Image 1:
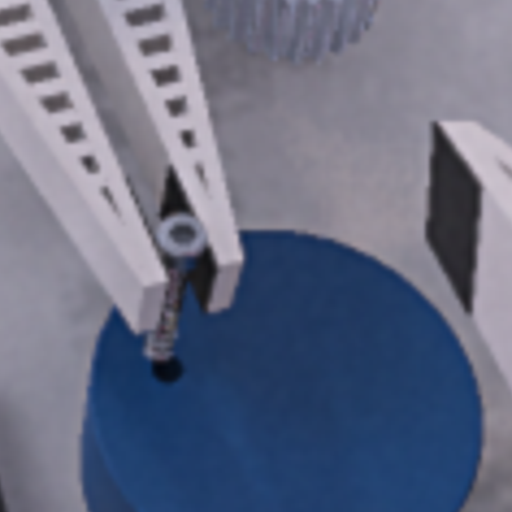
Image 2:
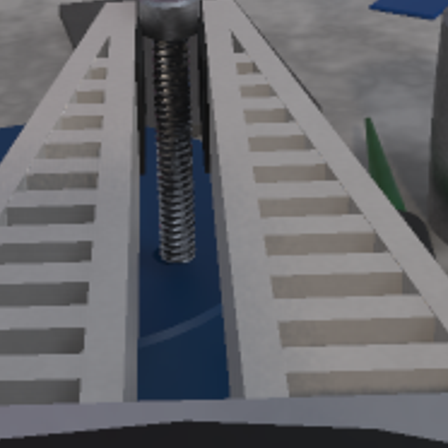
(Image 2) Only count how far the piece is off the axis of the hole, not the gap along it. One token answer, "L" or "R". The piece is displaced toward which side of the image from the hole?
R
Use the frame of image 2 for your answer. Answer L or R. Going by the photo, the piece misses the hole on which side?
R
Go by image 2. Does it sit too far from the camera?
No.
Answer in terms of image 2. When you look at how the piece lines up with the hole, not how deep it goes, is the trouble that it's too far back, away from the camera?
No
